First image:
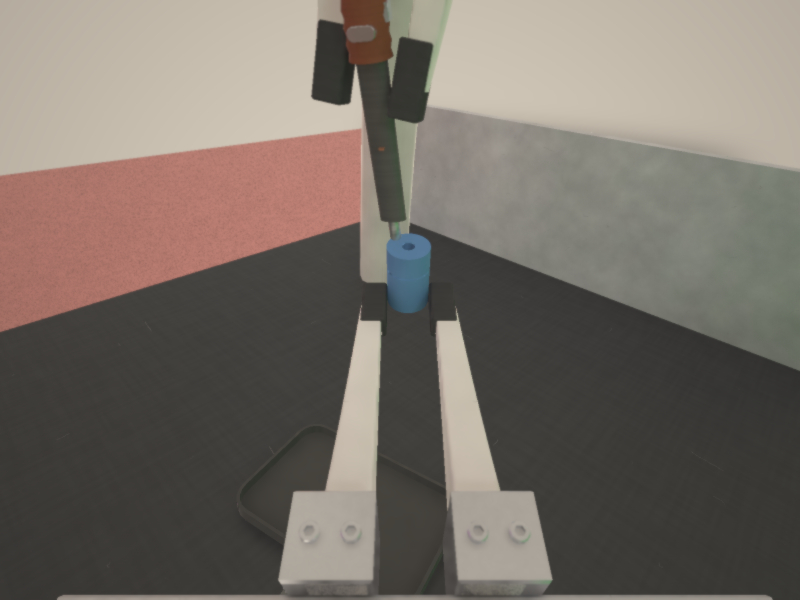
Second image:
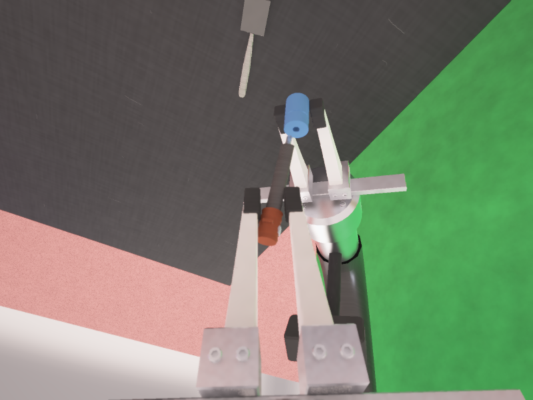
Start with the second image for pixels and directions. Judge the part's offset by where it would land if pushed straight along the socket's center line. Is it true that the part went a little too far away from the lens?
Yes
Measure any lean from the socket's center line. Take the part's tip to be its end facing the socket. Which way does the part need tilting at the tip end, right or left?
Left
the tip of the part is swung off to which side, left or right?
right
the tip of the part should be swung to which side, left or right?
left
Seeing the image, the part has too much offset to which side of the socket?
The left
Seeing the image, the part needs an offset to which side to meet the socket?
The right
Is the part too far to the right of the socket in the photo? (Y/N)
N
